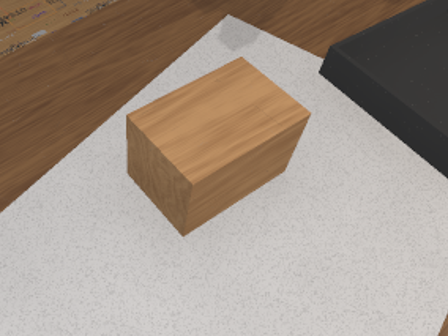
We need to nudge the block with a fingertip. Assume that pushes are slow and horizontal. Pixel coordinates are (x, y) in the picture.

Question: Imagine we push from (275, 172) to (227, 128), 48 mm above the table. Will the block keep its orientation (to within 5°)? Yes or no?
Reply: Yes
